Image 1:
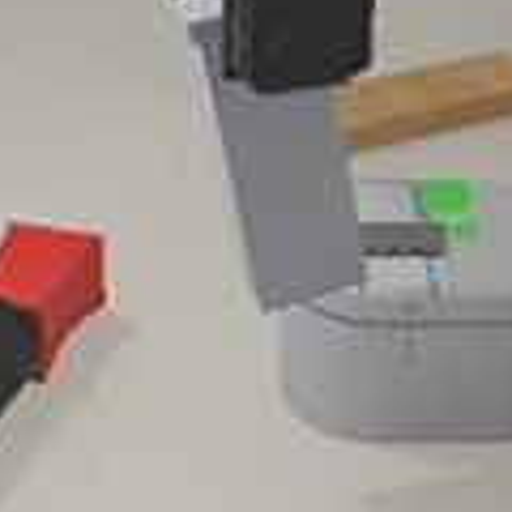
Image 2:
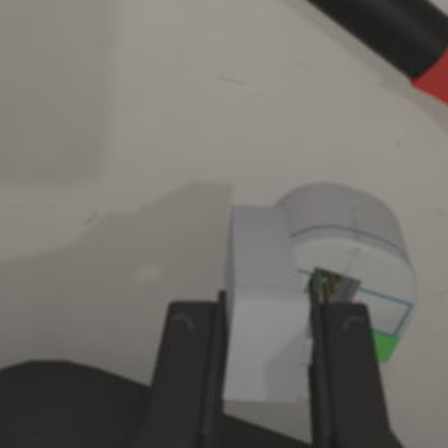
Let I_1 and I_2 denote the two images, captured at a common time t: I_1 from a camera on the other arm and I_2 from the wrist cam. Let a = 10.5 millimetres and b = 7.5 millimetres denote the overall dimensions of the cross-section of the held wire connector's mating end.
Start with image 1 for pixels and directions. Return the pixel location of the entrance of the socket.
[394, 239]

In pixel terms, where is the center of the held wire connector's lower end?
[306, 282]

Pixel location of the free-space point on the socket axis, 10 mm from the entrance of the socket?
[398, 152]

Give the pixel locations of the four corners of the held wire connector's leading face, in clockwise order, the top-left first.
[243, 281], [348, 250], [370, 283], [261, 316]

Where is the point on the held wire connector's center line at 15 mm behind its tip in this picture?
[275, 138]

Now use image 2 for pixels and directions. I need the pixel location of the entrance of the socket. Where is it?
[325, 300]

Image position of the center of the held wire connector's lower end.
[253, 238]

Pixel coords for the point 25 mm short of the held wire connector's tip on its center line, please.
[263, 331]

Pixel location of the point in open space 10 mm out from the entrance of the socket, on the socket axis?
[330, 344]

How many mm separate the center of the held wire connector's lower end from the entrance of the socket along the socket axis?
3.9 mm

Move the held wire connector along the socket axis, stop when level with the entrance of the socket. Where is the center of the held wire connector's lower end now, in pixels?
[253, 223]

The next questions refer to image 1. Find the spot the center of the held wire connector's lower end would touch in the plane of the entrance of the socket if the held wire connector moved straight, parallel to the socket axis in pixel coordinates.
[305, 319]

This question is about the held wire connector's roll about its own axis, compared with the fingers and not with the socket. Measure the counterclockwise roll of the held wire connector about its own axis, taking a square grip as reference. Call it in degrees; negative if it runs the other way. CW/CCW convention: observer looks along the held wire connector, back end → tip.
-6

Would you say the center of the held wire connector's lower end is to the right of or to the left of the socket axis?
Left

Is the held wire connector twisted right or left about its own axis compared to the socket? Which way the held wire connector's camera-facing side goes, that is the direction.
Right

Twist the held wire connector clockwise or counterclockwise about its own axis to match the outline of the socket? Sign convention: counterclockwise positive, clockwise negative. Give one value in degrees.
-13

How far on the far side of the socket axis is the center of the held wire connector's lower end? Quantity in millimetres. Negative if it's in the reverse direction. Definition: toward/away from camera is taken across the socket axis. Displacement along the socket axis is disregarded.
-16.6

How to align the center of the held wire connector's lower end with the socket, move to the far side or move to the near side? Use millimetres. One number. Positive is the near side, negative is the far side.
-16.6

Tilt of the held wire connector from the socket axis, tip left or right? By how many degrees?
Right, 11°

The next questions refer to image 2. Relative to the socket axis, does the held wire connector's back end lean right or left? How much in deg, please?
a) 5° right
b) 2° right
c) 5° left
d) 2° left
a

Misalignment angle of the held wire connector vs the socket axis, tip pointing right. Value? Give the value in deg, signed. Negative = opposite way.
-5
